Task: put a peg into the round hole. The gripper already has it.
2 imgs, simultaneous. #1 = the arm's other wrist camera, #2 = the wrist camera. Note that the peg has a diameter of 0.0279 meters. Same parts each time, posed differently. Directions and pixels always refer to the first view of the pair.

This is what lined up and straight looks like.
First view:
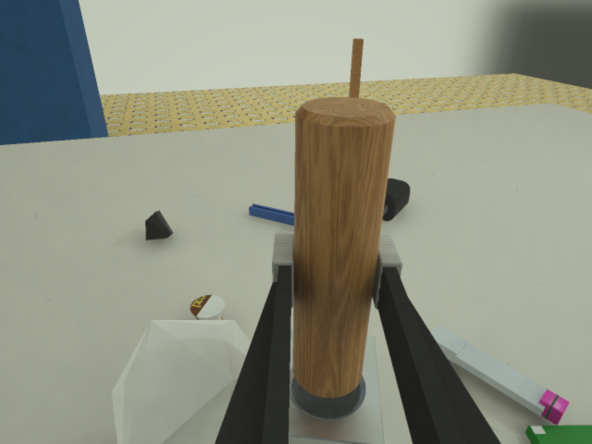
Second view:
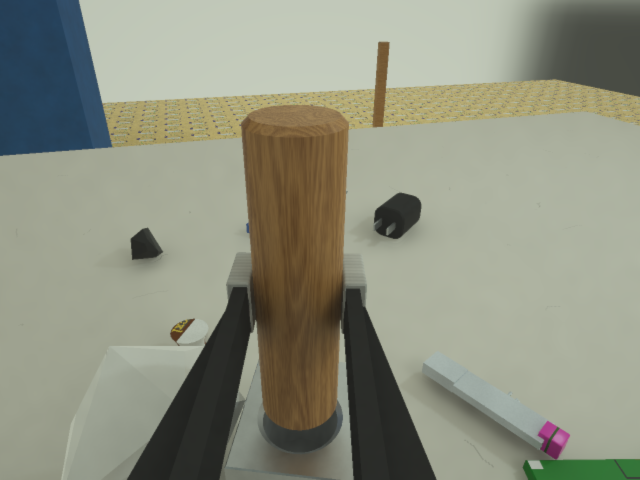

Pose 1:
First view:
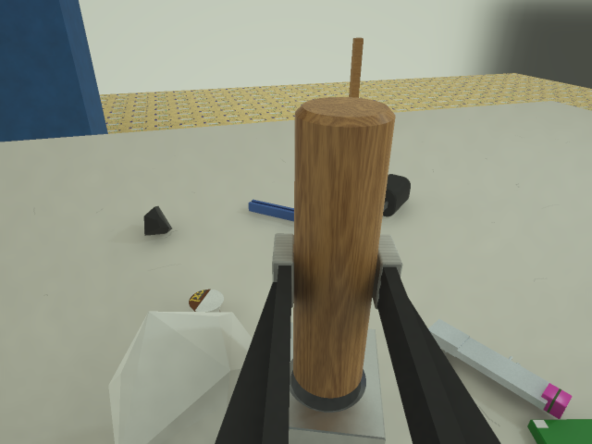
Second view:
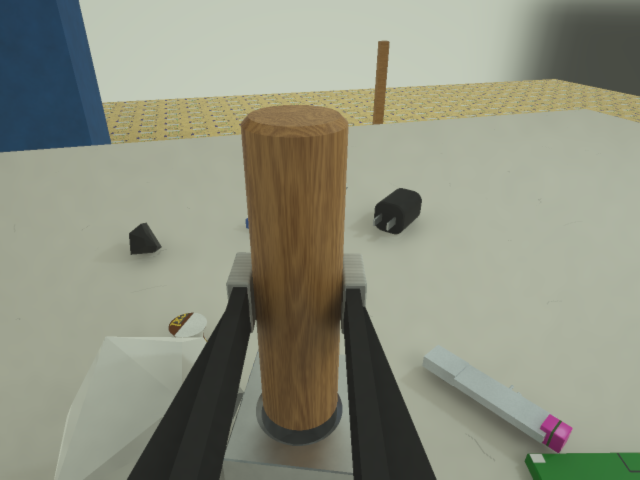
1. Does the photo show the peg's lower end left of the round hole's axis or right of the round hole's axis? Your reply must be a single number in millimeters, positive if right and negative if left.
0.4
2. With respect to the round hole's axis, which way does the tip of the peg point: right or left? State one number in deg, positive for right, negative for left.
0.1
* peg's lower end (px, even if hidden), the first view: (327, 371)
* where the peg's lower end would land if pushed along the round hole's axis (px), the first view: (326, 376)
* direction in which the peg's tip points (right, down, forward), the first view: [0.00, 0.87, 0.49]
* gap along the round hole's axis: 2.9 mm

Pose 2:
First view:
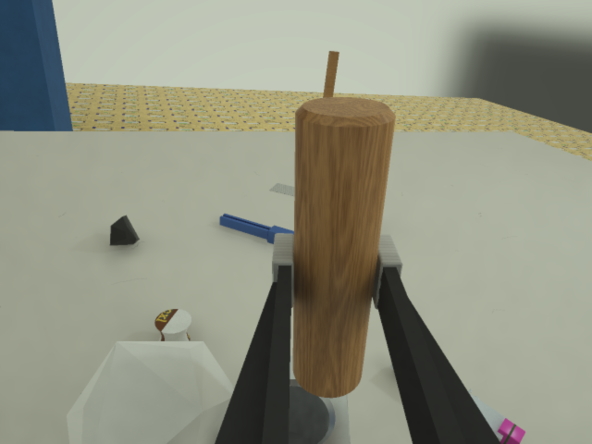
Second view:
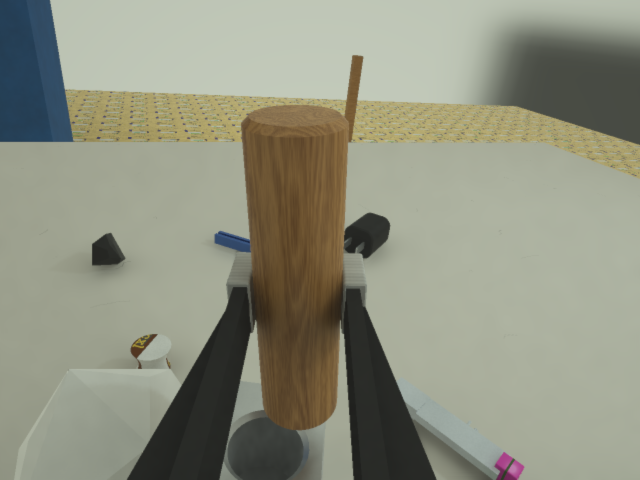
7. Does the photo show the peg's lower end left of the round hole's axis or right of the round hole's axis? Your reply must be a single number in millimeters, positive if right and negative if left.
9.6
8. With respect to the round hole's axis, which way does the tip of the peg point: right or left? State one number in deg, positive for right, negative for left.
5.2
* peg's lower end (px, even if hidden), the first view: (326, 371)
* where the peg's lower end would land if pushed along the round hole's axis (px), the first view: (321, 398)
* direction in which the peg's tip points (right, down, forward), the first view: [0.00, 0.87, 0.49]
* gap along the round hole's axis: 16.4 mm

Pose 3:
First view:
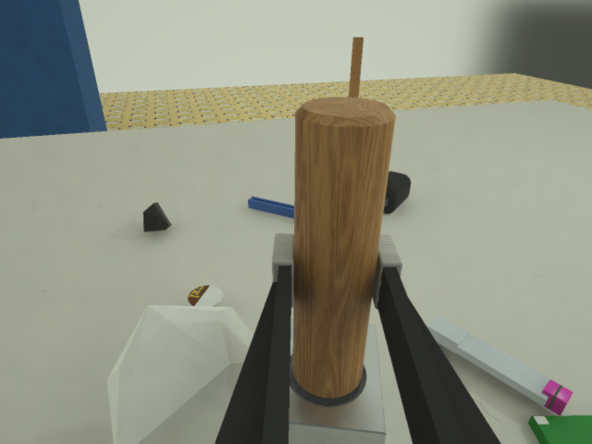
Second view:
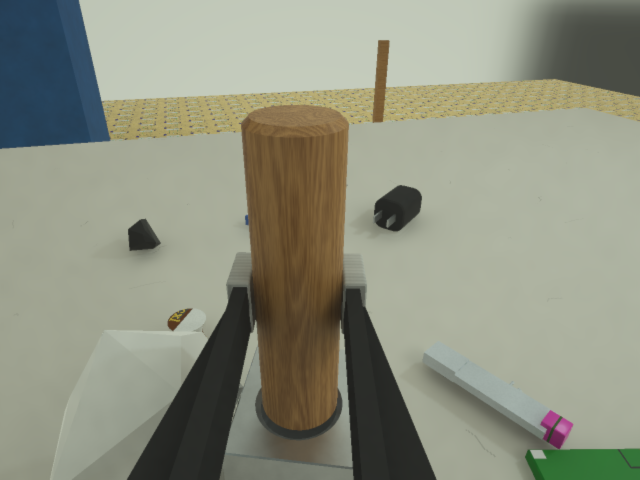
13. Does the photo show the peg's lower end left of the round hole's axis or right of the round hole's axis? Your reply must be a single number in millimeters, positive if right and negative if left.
0.4
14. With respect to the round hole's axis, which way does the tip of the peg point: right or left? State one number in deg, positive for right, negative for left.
0.2
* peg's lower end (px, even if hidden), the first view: (326, 371)
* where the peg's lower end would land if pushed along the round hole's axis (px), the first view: (326, 371)
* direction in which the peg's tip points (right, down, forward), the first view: [0.00, 0.87, 0.49]
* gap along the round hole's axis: 0.2 mm
